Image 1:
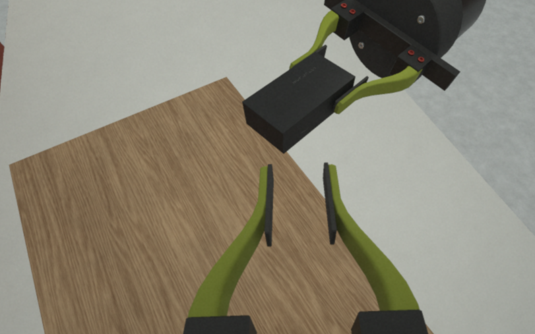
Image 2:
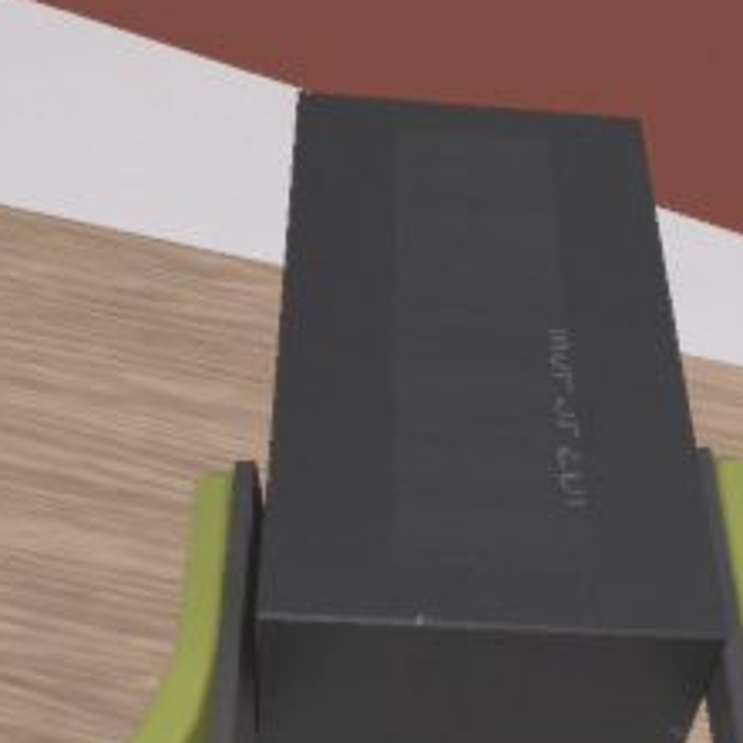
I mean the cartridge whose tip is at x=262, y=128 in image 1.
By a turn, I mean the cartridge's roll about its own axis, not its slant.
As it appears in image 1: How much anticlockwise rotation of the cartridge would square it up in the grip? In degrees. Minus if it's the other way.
-7
